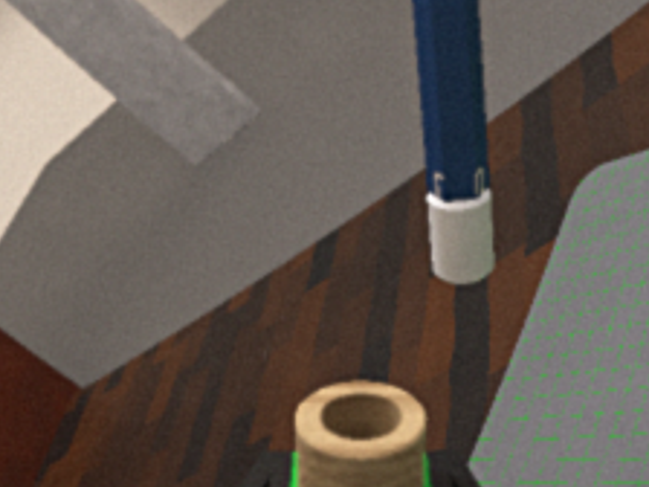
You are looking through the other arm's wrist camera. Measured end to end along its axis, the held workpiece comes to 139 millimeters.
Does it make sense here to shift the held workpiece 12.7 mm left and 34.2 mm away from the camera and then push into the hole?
No. That move goes the wrong way. Tilt the held workpiece's back end 5 degrees right and 3 degrees away from the camera, pivoting on its leading end. Move the held workpiece 12.7 mm left and 34.2 mm towards the camera. Then push it straight in.

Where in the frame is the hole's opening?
(360, 416)

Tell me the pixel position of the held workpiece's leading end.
(463, 271)

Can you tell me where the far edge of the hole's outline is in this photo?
(363, 393)

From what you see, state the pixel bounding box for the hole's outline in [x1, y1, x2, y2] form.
[319, 393, 401, 440]

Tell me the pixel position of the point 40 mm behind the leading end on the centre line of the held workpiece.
(446, 13)

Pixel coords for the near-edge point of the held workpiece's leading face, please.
(464, 284)

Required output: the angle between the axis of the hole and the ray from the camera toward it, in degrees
53 degrees

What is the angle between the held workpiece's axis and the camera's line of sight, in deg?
58 degrees

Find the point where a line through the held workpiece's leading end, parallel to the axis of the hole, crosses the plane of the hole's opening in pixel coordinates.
(463, 278)
